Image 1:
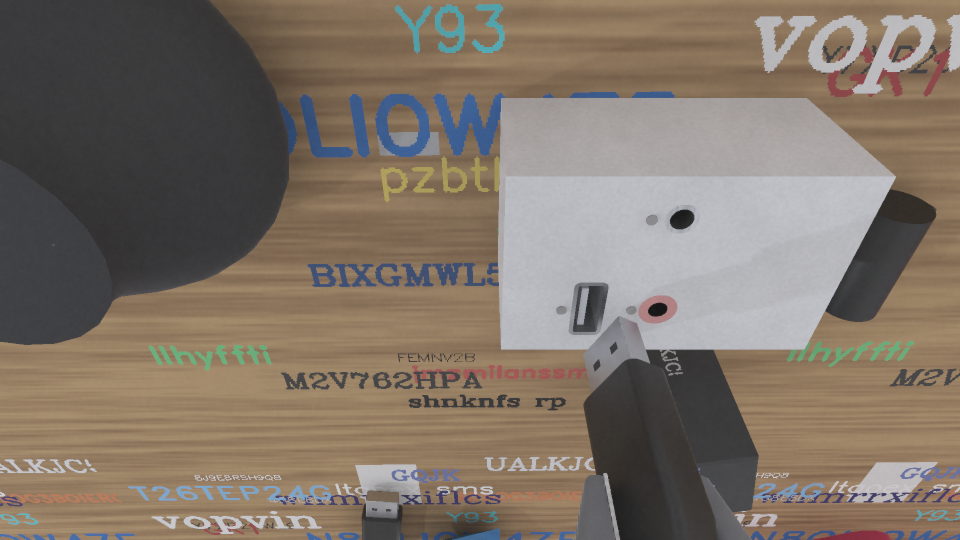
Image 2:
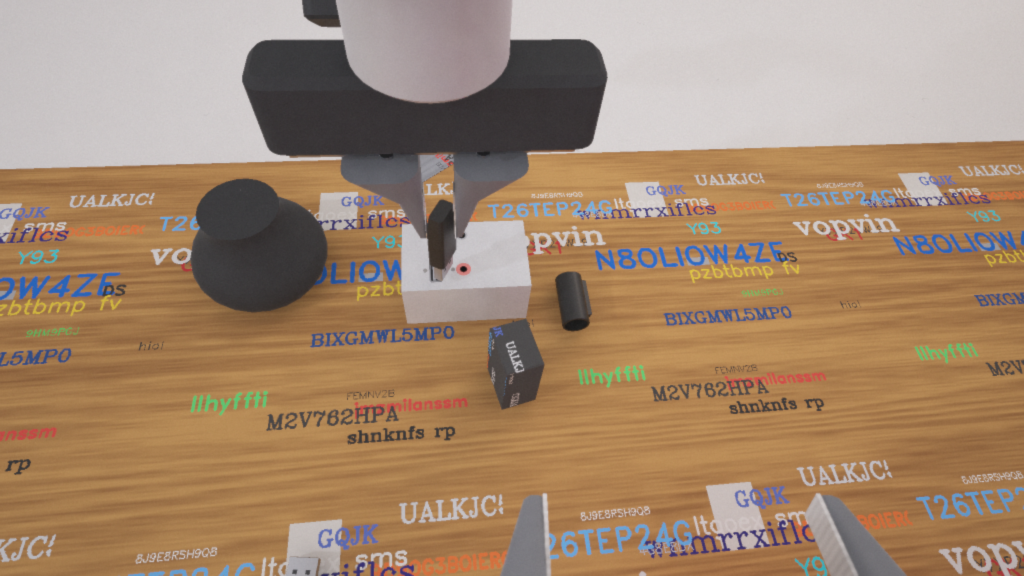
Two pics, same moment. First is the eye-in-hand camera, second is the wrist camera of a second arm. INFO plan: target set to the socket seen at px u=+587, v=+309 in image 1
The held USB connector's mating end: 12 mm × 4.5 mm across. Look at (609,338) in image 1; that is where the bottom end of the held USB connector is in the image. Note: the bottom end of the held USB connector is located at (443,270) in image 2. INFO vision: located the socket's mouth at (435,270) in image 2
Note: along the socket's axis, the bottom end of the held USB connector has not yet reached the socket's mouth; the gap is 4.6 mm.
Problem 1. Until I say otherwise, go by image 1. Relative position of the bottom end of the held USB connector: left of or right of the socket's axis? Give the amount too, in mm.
Right, 3 mm
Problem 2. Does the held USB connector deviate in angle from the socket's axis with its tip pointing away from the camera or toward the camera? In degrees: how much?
Away, 1 deg
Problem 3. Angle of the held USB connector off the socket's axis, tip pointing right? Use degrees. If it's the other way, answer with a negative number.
-1
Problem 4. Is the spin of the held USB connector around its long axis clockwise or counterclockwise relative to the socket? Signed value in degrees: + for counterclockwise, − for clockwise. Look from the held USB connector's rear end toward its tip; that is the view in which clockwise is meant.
-28
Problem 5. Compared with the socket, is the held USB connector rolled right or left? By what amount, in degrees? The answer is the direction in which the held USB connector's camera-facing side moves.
Right, 28 deg
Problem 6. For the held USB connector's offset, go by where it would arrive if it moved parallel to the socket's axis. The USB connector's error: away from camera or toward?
Away from the camera.
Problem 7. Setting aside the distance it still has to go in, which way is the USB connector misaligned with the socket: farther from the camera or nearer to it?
Farther
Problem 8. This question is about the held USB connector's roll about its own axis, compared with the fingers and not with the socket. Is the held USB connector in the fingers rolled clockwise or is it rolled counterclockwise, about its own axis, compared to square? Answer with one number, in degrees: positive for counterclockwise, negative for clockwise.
-28
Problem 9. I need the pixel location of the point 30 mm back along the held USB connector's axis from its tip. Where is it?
(646,479)
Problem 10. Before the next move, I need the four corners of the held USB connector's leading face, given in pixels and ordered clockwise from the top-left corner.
(618,314), (637,322), (600,361), (582,354)
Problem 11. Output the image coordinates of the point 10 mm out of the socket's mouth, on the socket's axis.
(595,346)
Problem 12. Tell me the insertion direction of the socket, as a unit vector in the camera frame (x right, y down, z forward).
[0.00, -0.64, 0.77]
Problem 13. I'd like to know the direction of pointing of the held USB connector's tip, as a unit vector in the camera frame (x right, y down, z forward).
[-0.01, -0.63, 0.78]
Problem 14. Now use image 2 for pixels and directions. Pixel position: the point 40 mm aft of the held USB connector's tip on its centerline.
(441,218)
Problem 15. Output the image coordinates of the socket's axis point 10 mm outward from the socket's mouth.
(434,258)
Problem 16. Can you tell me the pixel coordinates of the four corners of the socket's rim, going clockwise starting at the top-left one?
(430,260), (440,259), (441,280), (431,281)
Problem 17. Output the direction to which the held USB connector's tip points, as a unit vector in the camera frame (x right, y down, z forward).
[-0.07, 0.54, 0.84]
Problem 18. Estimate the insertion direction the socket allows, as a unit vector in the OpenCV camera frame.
[-0.06, 0.53, 0.85]
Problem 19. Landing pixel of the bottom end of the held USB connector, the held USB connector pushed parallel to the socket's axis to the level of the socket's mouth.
(444,275)
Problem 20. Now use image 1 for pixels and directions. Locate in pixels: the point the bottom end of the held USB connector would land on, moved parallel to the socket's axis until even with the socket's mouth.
(605,322)
